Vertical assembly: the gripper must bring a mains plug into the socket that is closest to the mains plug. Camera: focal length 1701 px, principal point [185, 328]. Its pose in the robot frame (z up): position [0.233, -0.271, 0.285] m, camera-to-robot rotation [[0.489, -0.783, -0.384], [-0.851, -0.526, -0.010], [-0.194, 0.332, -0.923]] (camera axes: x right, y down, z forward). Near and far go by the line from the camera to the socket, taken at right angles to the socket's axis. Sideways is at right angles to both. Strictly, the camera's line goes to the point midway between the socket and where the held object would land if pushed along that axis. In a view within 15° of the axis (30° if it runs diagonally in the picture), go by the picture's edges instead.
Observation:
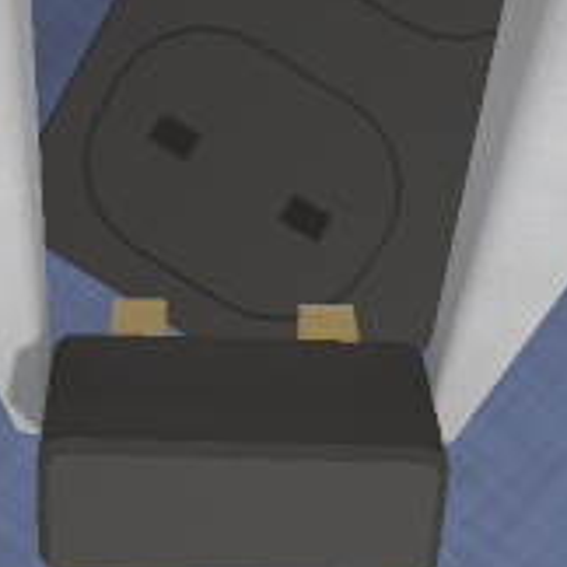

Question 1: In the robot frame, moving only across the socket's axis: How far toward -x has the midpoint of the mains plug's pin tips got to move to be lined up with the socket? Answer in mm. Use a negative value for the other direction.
-2
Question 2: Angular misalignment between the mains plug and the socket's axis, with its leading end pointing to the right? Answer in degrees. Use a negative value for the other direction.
-14.0
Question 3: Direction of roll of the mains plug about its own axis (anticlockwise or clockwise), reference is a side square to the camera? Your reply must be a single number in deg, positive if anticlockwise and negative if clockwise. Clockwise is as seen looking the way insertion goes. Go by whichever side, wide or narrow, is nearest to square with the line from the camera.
-4.7
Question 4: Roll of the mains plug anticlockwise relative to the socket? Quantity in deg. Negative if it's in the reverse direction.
27.3
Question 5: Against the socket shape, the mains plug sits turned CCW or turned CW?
CCW
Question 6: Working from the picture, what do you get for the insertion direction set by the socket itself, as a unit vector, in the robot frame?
[0.00, 0.00, -1.00]
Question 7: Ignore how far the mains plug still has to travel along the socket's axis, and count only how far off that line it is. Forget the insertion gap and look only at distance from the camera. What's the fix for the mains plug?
Move it toward the camera.
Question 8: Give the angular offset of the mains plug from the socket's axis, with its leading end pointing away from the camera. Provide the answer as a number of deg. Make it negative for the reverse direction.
-2.9
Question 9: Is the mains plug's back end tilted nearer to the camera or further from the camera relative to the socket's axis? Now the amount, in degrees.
2.9° further
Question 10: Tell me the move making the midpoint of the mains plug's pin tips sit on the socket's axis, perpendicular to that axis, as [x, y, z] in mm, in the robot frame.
[2.0, 8.1, 0.0]
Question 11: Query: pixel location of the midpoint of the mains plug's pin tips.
[232, 314]
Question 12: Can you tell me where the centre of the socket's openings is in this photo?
[239, 177]
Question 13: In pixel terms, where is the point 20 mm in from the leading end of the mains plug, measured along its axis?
[236, 402]
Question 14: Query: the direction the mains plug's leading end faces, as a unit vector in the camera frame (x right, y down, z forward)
[0.00, -0.48, 0.88]
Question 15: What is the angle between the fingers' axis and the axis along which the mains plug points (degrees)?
65.4
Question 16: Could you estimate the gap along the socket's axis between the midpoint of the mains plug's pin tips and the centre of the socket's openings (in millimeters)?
42
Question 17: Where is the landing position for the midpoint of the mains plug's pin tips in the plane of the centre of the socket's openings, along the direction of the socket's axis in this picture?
[281, 219]
